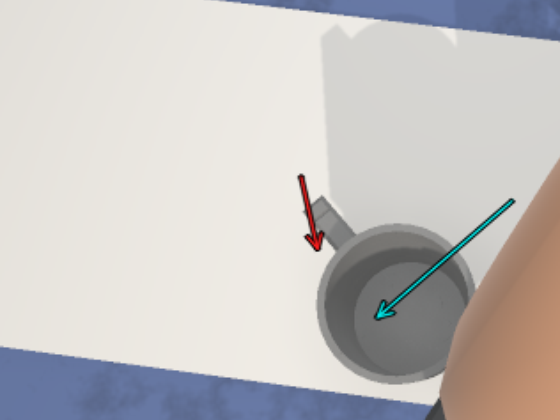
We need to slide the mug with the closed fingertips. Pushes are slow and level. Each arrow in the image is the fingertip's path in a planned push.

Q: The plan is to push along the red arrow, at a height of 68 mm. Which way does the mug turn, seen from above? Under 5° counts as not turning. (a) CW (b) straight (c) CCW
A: c
